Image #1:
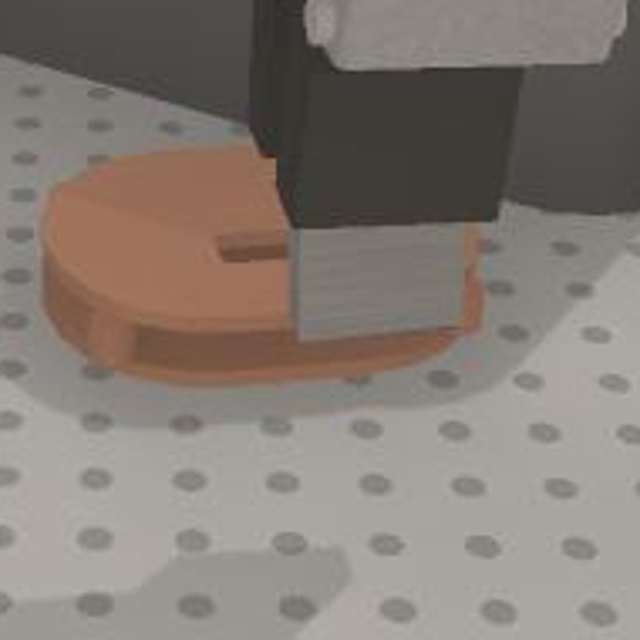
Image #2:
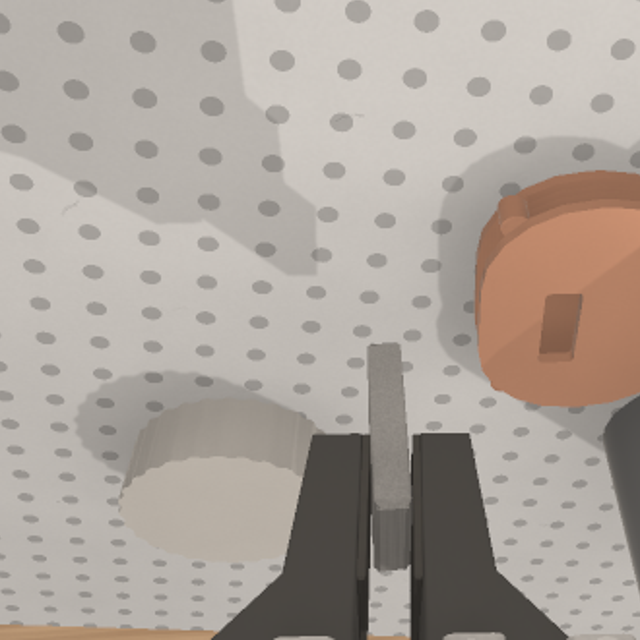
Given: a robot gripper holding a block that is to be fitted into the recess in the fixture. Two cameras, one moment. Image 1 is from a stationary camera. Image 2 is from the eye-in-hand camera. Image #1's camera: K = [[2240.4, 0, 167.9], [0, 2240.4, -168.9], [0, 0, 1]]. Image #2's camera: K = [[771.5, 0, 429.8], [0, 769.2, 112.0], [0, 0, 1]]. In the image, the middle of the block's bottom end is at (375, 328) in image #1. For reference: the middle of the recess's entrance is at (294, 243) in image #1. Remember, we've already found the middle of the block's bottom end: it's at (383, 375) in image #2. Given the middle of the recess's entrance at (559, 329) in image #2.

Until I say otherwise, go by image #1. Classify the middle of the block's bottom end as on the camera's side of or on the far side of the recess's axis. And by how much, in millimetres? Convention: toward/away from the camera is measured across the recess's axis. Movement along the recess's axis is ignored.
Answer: Camera's side, 30 mm
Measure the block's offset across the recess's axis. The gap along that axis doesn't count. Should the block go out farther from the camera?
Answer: Yes
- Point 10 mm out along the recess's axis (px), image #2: (570, 377)
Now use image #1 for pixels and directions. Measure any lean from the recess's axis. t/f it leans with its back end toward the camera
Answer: false
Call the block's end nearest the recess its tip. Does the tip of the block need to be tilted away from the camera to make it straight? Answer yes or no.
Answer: yes
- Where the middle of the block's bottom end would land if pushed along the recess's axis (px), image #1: (369, 396)
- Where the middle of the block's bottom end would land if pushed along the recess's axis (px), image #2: (384, 334)
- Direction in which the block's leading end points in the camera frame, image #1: [0.01, 0.95, 0.31]
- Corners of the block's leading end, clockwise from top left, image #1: (294, 326), (445, 310), (456, 330), (303, 347)
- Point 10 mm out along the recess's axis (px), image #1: (299, 168)
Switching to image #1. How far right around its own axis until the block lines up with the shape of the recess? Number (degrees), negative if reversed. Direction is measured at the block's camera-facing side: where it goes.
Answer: 2.4
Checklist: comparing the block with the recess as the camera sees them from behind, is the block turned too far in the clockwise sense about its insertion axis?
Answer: Yes
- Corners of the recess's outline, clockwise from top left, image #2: (545, 294), (583, 293), (572, 361), (537, 362)
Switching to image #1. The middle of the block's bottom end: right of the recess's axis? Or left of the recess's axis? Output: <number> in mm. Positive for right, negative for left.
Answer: 10
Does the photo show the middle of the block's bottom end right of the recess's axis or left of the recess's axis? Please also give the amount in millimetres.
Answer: Right, 10 mm
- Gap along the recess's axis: 8 mm
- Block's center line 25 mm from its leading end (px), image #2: (391, 520)
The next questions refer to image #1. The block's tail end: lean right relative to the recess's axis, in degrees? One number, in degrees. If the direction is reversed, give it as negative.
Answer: -3.5
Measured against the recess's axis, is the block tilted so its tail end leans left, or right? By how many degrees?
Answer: Left, 3.5°
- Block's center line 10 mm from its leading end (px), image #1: (376, 242)
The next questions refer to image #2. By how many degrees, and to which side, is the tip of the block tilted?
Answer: 3.3° to the left
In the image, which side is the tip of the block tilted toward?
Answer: Left
